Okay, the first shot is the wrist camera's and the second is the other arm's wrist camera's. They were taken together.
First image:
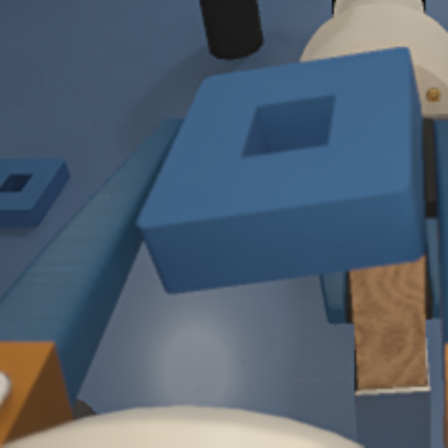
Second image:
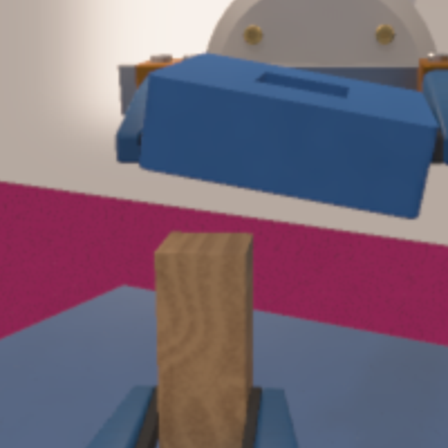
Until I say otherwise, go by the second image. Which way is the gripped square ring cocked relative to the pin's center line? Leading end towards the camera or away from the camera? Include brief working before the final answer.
If it were straight, the gripped square ring would be seen about 81° from end-on
It's seen about 77° from end-on
Its back end leans 81 - 77 = 4° towards the camera, so its leading end points away from the camera
Answer: Away

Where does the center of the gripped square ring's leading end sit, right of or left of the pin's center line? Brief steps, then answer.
Leading end at x=290, y=165, pin at x=206, y=242
Gap along the axis ≈ 13.3 mm
Pushed straight on, it lands at x=289, y=236
Its miss has a component of 83.1 px right
Scale that way ≈ 5.5 px/mm
Offset = 83.1 / 5.5 = 15.1 mm
Answer: Right

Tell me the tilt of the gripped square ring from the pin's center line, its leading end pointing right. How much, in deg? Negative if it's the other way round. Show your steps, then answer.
Leading end at x=290, y=165
10 mm back along its center line: x=299, y=111
If it were straight, that would be at x=290, y=110
The difference has a component of 8.4 px right
At about 5.55 px/mm, that's 8.4 / 5.55 = 1.5 mm
Its back end leans asin(1.5 / 10) = 9° that way, so its leading end points left
Answer: -9

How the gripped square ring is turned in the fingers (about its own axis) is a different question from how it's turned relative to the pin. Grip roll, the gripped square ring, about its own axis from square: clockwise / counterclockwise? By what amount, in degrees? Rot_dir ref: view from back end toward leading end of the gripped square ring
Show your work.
Across its leading end, its midline runs from x=169, y=142 to x=412, y=187
Square in the fingers, that would run from x=169, y=142 to x=412, y=187
So it's rolled about 0°
Answer: 0°

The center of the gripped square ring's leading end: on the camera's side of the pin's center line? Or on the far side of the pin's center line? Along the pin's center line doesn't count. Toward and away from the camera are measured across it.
Far side

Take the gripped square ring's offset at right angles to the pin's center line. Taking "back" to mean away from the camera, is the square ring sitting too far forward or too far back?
too far back

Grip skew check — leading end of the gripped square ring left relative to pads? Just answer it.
Yes

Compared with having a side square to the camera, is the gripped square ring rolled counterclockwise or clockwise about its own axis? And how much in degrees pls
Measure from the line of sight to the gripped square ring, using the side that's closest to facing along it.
Clockwise, 3°

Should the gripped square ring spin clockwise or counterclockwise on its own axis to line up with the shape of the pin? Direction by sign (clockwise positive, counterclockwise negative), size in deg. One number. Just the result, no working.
-3

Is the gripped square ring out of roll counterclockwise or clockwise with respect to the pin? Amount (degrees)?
Clockwise, 3°
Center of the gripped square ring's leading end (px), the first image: x=308, y=187
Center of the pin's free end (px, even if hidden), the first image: x=385, y=210
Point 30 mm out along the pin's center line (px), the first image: x=380, y=95
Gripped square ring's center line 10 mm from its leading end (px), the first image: x=296, y=146
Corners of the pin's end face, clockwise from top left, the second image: x=171, y=232, x=253, y=233, x=245, y=254, x=154, y=252
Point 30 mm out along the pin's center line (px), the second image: x=204, y=73
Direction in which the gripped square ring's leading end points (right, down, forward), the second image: [-0.17, 0.95, 0.26]
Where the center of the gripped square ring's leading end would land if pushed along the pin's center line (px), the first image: x=313, y=237
